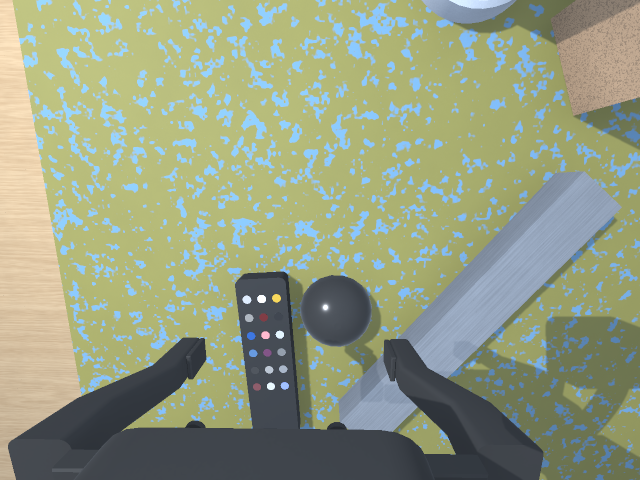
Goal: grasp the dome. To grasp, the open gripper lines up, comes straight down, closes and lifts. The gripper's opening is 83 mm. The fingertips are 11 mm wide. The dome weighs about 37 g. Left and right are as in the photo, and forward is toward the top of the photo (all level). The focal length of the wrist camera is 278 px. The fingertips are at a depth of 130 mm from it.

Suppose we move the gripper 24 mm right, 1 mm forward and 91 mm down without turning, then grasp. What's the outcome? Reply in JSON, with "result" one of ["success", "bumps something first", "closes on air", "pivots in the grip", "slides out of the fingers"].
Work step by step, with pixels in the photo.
Open fingertips: (284, 281) and (389, 282)
Their height above the table: 18 mm
Way in: clear.
Between the pads: nothing. They close 1 mm to the side of it.
Answer: {"result": "closes on air"}

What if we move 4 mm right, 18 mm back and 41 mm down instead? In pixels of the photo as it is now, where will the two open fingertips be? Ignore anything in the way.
(241, 337) and (374, 338)

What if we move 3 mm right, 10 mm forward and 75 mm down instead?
(252, 277) and (367, 277)
